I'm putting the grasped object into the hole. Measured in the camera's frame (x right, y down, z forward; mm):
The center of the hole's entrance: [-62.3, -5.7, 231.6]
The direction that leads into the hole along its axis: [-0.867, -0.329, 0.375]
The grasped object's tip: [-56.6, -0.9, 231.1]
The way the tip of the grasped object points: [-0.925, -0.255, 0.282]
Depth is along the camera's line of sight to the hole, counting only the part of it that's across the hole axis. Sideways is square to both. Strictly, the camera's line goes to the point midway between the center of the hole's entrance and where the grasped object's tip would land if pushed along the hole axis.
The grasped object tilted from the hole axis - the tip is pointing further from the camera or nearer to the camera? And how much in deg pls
5° nearer
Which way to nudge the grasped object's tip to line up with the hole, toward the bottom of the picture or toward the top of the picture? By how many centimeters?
0.22 cm up
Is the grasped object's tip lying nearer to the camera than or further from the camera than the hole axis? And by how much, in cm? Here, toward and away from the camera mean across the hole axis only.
0.24 cm further
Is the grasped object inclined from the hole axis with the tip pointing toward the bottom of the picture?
yes
